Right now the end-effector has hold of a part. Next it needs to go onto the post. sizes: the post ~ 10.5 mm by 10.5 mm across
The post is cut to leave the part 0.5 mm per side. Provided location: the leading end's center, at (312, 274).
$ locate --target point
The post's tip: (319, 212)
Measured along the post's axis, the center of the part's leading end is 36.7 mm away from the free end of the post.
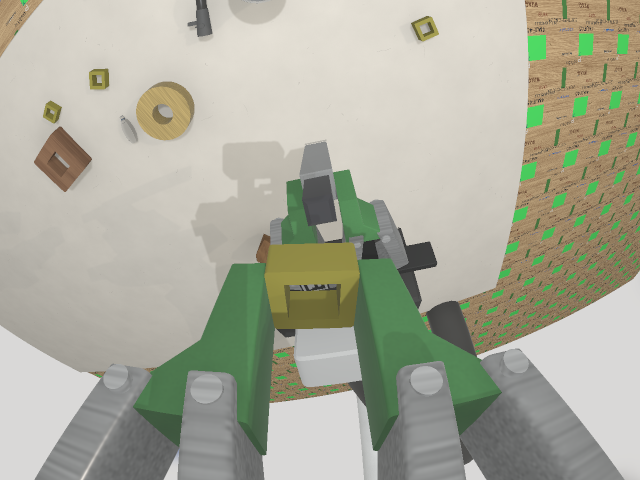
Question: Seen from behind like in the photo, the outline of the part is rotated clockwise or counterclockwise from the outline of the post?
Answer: clockwise
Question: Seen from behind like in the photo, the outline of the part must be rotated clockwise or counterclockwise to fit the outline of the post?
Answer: counterclockwise
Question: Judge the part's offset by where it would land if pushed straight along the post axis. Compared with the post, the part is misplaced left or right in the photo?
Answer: Left
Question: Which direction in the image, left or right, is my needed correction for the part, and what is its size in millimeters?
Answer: Right, 2.2 mm
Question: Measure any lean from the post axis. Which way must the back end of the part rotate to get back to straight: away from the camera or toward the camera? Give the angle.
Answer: Toward the camera, 8.9°
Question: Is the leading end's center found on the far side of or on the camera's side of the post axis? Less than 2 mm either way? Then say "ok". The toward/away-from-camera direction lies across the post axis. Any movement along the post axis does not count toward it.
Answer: ok
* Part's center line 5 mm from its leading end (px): (312, 289)
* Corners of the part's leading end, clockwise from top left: (268, 243), (354, 241), (349, 299), (277, 300)
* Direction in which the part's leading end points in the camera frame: [-0.03, -0.60, 0.80]
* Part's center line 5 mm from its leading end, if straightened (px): (312, 286)
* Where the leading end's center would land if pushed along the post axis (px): (313, 212)
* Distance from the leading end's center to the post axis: 2.2 mm
